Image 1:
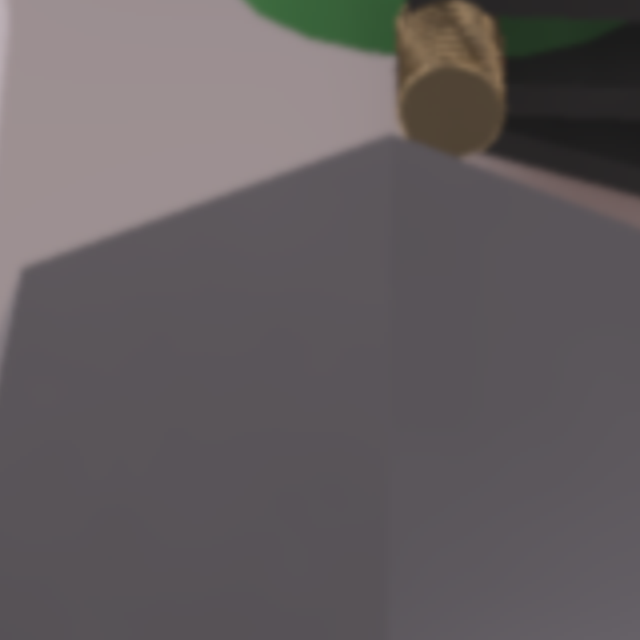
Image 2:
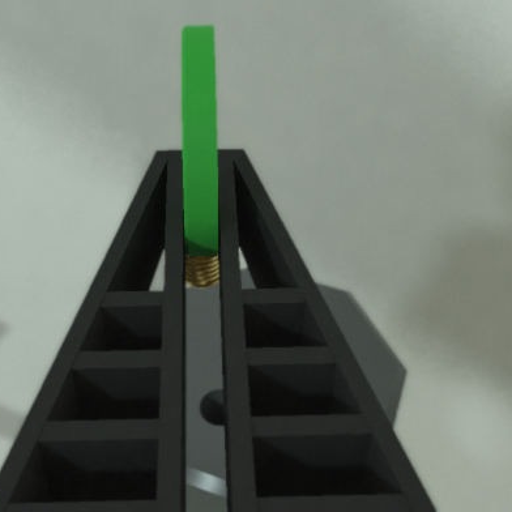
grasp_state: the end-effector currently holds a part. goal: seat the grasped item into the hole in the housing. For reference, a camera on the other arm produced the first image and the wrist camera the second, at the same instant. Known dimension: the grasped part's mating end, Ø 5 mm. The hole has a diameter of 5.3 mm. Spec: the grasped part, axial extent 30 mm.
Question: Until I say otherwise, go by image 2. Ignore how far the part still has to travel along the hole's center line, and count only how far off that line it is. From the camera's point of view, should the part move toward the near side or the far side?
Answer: Toward the near side.
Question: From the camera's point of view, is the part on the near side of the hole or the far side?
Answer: The far side.
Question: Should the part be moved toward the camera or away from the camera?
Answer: toward the camera
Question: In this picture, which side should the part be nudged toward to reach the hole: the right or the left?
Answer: It should be nudged toward the right.
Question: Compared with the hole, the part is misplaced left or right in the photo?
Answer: Left
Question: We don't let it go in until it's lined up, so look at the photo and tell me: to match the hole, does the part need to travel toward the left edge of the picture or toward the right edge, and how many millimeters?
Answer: Toward the right edge, 2.0 mm
